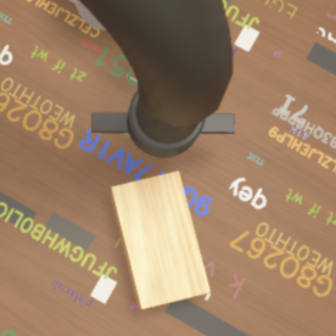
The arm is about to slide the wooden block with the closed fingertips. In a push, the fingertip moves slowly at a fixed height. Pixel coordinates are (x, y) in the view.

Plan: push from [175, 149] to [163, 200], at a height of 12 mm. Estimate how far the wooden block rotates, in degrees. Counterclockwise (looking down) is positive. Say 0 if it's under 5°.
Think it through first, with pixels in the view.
In the view, it goes mostly down.
The center of mass is at [157, 240].
The push's line passes through the center of mass.
Pushing down, through the center of mass, slides it with almost no turn.
Answer: 0
